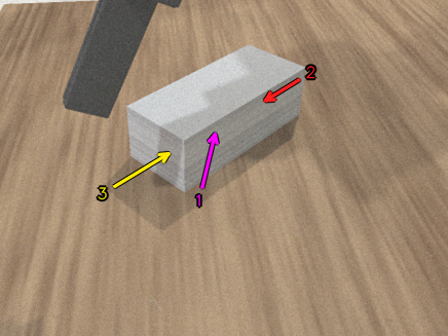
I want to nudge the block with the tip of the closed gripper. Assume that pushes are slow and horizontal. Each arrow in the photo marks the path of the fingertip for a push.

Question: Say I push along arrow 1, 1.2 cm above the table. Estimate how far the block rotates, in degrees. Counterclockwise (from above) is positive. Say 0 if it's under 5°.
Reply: -18
